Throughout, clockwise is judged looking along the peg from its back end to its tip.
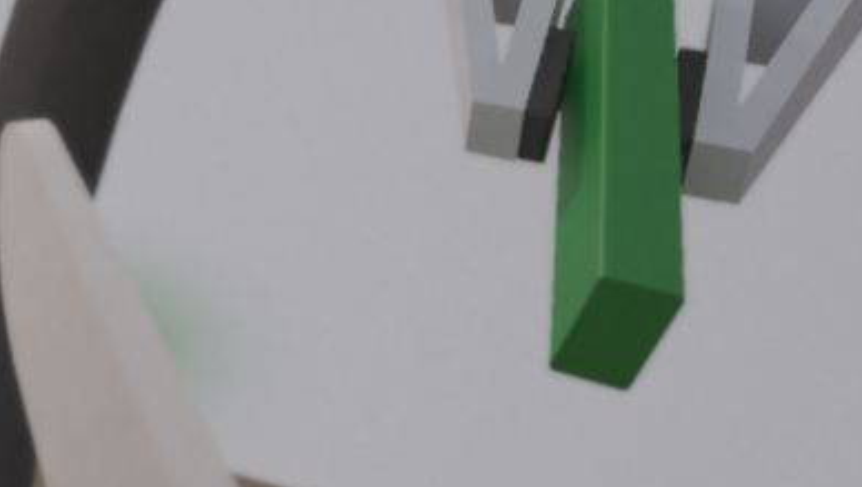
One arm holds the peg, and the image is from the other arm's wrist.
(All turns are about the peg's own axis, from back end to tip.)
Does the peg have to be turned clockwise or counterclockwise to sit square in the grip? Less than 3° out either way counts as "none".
clockwise
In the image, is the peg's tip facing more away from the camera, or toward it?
toward
